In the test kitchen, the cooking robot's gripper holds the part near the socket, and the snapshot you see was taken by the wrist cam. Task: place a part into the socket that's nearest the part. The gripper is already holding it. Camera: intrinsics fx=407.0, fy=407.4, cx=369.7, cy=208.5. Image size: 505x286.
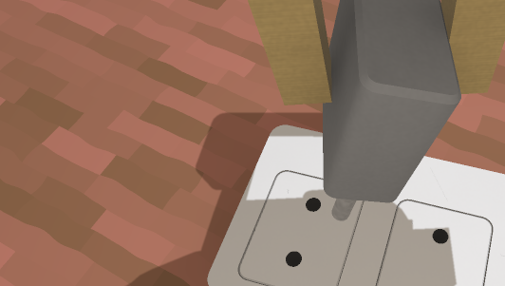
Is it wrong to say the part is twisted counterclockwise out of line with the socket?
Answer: No

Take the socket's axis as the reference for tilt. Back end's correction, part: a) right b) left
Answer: b

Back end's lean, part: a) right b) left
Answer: a

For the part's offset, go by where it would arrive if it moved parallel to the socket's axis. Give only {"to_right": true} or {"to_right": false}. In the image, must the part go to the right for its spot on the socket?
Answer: {"to_right": false}
